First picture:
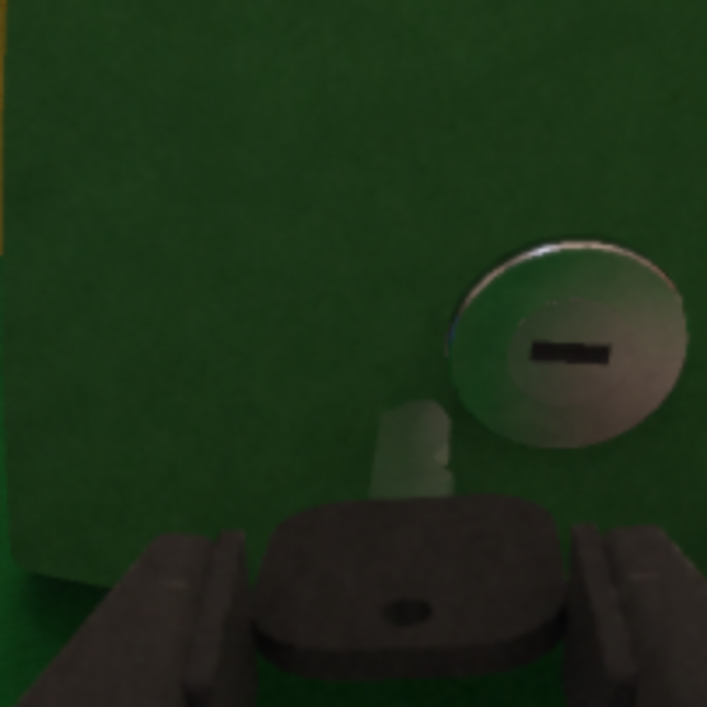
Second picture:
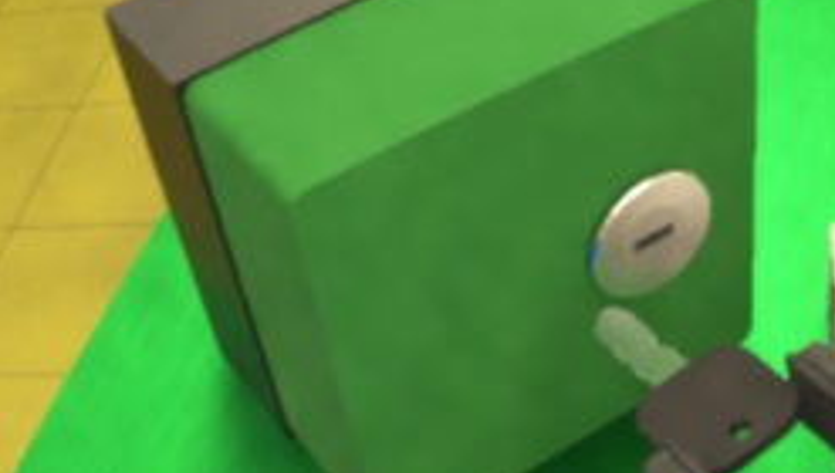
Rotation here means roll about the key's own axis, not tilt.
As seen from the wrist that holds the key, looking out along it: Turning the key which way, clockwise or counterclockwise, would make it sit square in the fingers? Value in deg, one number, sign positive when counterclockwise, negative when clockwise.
-3.4
